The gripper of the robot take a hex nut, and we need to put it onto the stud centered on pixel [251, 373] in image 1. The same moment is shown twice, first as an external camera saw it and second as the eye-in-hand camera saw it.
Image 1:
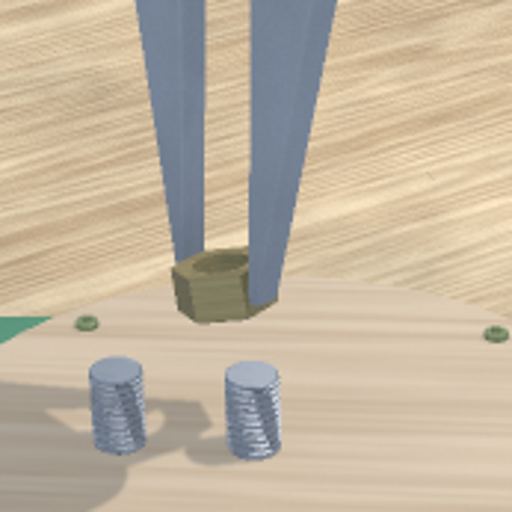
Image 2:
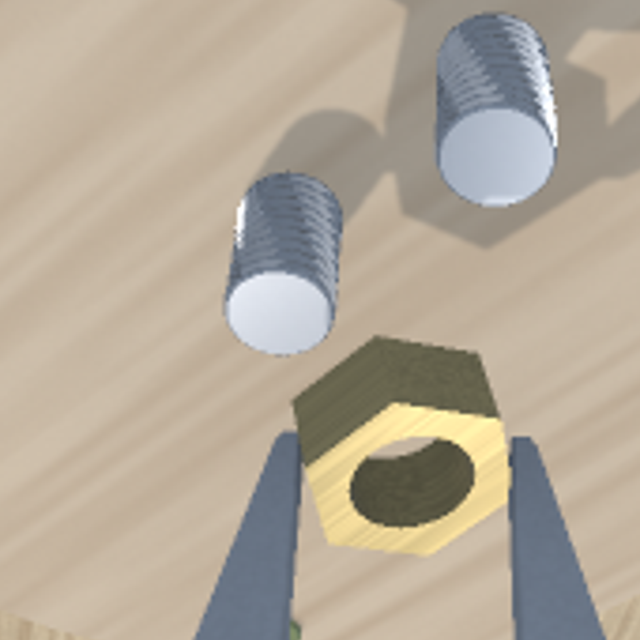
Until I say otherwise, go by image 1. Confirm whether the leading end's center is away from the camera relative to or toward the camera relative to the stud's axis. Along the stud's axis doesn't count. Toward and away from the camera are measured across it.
Away
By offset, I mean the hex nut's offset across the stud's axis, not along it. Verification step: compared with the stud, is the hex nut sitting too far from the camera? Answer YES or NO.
YES
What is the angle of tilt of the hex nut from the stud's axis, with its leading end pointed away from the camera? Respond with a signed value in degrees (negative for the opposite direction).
-9
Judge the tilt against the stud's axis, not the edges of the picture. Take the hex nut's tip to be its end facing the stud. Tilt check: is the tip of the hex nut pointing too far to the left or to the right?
right
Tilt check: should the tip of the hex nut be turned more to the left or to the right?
left
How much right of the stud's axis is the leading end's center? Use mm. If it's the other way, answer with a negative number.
-4
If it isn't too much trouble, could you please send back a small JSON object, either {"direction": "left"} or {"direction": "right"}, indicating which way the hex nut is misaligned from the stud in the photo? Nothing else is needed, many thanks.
{"direction": "left"}
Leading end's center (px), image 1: (228, 307)
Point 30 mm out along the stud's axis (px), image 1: (246, 222)
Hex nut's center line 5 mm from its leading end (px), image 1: (223, 281)
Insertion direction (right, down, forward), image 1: [0.09, 0.92, 0.37]
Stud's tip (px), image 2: (279, 314)
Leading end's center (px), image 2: (393, 413)
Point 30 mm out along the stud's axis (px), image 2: (247, 570)
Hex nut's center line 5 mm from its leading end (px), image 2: (404, 453)
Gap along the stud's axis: 8 mm
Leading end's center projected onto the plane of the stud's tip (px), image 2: (395, 354)
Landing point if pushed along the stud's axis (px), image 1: (229, 344)
